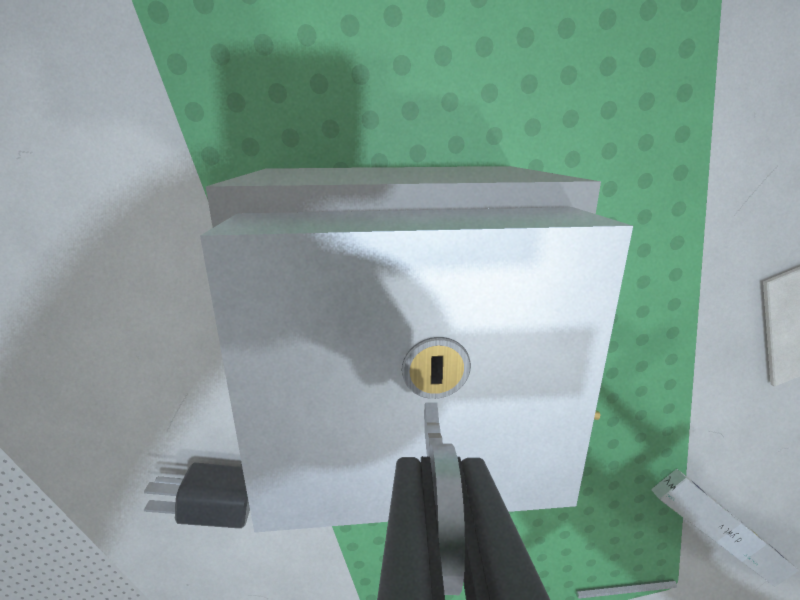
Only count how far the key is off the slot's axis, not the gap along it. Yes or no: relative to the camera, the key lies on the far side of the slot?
Yes
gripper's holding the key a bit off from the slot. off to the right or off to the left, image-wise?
to the left
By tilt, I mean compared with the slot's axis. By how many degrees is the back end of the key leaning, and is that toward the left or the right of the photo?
4°, toward the left.
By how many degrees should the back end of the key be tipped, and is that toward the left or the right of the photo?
4°, toward the right.
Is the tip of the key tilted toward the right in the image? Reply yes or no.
yes
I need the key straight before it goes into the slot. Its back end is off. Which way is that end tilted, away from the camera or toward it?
Toward the camera.
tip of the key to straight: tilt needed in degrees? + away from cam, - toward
-4°
